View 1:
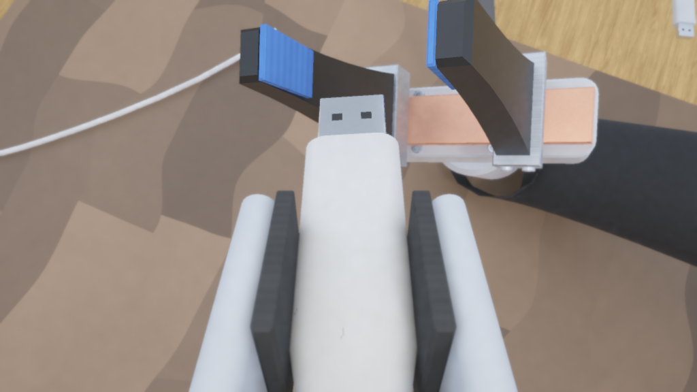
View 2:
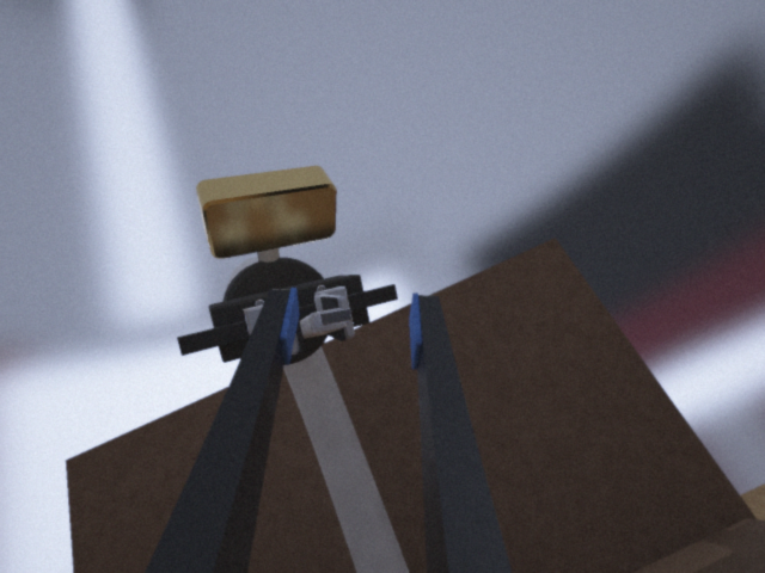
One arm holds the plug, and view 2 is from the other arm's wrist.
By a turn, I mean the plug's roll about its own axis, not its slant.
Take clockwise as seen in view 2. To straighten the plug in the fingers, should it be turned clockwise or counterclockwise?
counterclockwise
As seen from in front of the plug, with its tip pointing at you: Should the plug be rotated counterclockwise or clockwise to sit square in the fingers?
counterclockwise
